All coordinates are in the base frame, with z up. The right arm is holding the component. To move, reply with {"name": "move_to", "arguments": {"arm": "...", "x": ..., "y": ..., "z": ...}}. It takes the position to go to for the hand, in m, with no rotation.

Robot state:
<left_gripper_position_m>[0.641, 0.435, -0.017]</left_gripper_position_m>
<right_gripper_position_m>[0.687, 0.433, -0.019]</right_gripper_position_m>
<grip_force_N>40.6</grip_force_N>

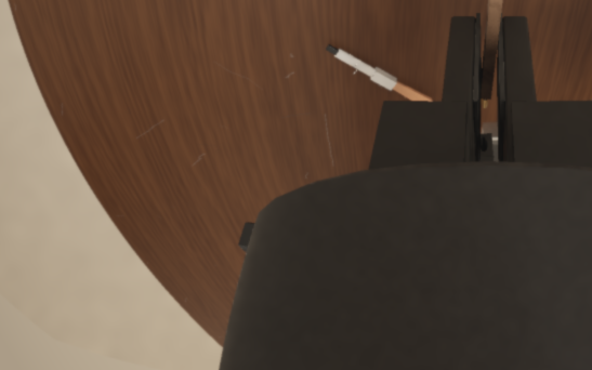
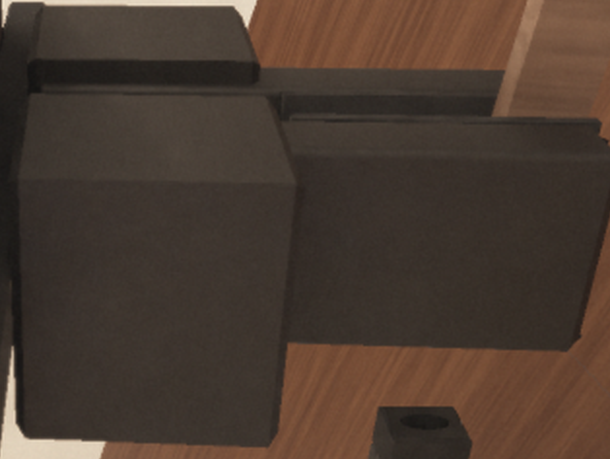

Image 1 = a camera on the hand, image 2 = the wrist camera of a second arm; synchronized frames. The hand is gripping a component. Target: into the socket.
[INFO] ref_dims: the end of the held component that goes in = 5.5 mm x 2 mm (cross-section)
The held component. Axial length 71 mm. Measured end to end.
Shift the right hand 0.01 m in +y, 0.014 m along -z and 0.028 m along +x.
{"name": "move_to", "arguments": {"arm": "right", "x": 0.715, "y": 0.443, "z": -0.033}}
